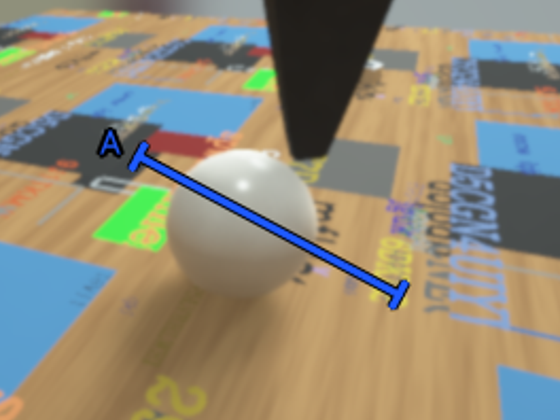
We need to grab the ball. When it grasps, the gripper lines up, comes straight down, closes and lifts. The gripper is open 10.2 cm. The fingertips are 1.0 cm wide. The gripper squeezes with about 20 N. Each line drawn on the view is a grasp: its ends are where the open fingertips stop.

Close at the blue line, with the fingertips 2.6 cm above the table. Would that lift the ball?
Yes
